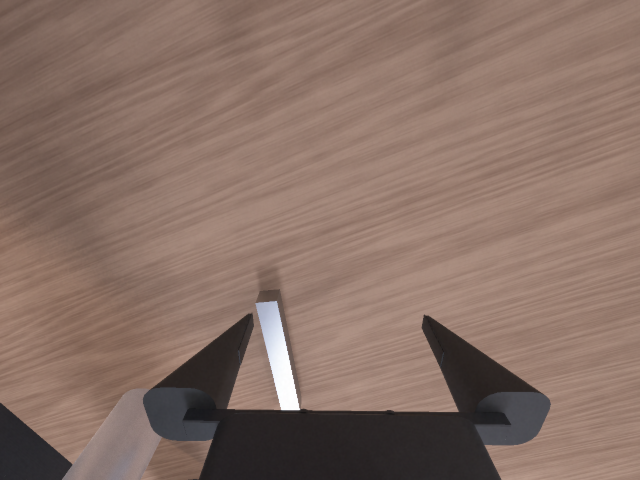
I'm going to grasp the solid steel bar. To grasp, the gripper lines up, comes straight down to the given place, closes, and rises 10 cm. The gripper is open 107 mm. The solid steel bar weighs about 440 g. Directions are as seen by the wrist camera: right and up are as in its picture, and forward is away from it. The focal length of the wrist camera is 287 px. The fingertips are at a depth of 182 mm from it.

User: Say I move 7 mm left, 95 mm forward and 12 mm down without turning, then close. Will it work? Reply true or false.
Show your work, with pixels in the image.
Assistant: Open fingertips: (269, 304) and (380, 305)
Their height above the table: 3 mm
Way in: a finger hits the solid steel bar at (265, 310).
Answer: false

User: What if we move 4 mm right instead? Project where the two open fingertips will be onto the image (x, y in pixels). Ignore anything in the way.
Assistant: (258, 319) and (428, 321)

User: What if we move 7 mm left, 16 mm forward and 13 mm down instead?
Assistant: (248, 331) and (403, 333)

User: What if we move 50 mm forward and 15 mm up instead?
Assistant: (267, 284) and (400, 285)

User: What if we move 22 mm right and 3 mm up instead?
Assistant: (288, 315) and (458, 316)
